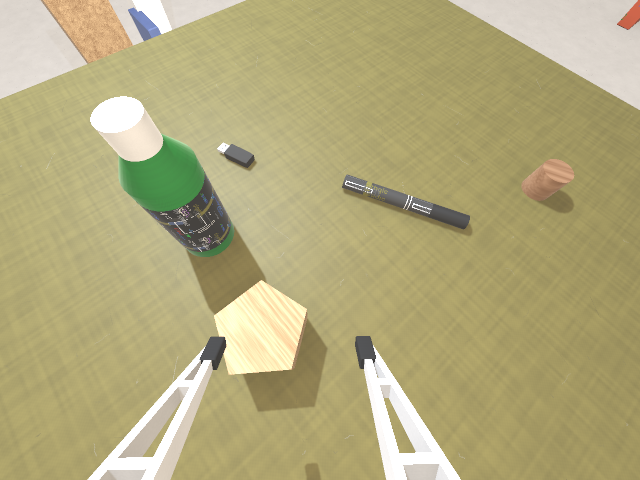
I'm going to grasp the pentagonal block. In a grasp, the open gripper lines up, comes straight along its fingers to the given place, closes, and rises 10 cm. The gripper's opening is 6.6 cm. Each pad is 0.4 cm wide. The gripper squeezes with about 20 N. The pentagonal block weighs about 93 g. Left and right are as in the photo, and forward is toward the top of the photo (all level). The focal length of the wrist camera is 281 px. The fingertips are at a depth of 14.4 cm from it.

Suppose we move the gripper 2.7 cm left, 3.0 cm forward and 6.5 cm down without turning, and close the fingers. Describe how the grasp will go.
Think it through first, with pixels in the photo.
Open fingertips: (218, 306) and (305, 306)
Their height above the table: 5.4 cm
Way in: clear.
Between the pads: nothing. They close 1.1 cm short of it.
Answer: The fingers miss it, and close on air.

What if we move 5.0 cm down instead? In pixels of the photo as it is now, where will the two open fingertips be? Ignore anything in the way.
(246, 347) and (344, 347)

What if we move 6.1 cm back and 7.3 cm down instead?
(243, 449) and (343, 447)

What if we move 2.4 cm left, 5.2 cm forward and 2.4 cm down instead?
(210, 260) and (310, 261)

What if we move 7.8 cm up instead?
(142, 316) and (398, 315)
